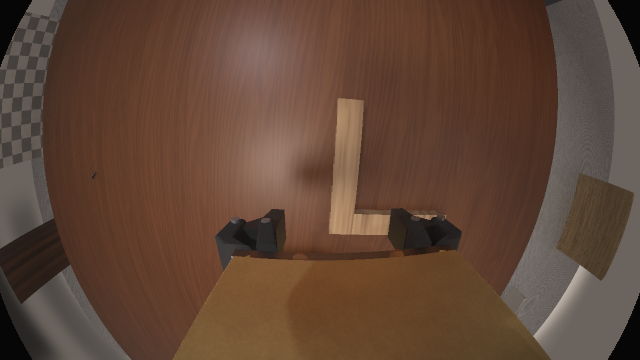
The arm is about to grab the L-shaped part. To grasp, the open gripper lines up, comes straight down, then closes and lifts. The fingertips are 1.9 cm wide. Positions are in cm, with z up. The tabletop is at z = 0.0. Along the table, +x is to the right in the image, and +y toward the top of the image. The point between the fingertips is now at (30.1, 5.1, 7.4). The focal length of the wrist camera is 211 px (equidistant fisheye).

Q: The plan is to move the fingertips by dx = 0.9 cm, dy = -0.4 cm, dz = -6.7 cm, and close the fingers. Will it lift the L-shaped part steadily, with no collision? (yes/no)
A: yes
